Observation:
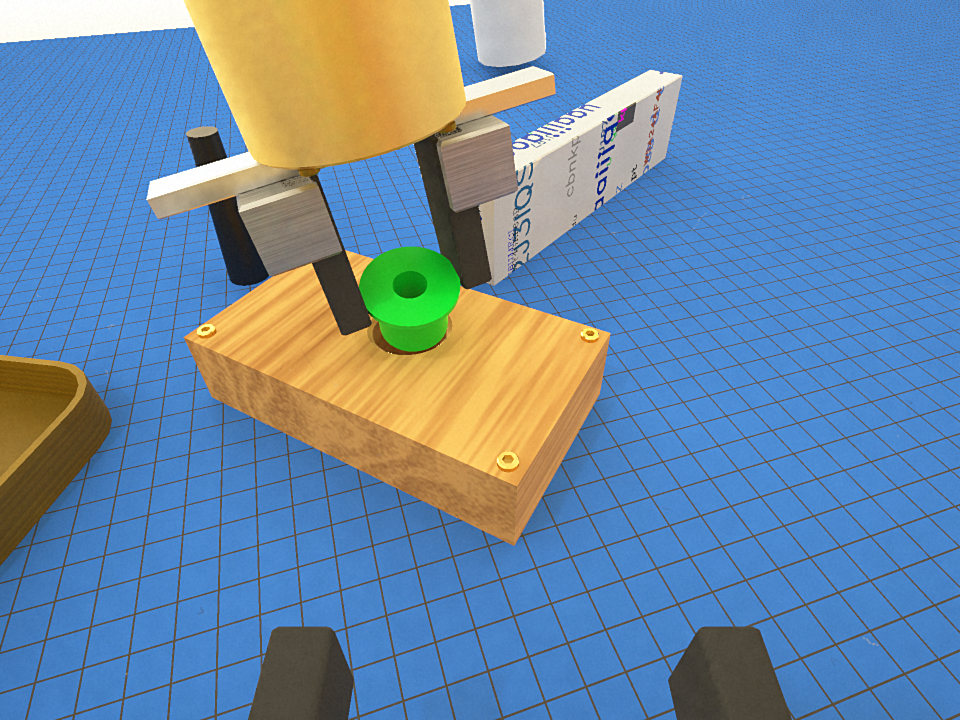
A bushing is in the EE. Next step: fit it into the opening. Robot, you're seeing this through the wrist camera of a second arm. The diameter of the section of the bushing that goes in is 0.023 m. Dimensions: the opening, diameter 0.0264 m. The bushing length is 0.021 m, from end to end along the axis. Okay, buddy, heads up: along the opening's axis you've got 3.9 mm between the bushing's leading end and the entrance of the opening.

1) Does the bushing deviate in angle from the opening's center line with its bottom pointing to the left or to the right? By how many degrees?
0°

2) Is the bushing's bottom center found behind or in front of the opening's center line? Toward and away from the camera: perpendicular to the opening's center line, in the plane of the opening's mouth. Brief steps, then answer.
Bottom at (413, 322), opening at (409, 327)
Gap along the axis ≈ 3.9 mm
Pushed straight in, it lands at (414, 331)
Its miss has a component of 5.3 px toward the viewer
Scale that way ≈ 1.8 px/mm
Offset = 5.3 / 1.8 = 2.9 mm
Answer: in front

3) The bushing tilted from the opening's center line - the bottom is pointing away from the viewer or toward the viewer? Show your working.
If it were straight, the bushing would be seen about 52° from end-on
It's seen about 35° from end-on
Its tail end leans 52 - 35 = 17° toward the viewer, so its bottom points away from the viewer
Answer: away

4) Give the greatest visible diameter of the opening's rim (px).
76 px

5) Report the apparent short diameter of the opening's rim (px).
47 px

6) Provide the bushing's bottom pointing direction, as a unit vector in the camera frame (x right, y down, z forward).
[-0.04, 0.51, 0.86]

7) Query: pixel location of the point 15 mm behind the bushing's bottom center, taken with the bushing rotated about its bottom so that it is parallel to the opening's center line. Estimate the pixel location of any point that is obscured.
(409, 286)

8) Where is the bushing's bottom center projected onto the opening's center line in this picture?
(408, 318)

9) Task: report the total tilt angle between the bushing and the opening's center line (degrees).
18°
